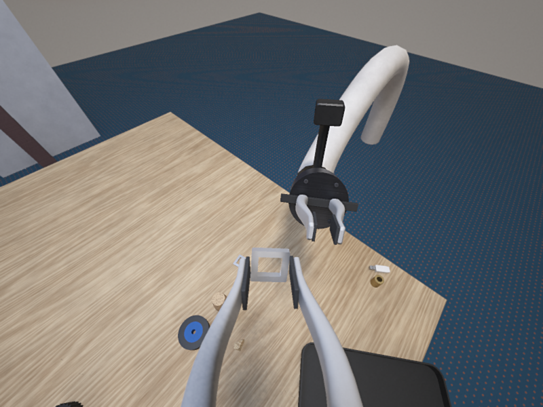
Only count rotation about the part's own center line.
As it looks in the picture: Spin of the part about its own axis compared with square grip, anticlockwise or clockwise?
clockwise
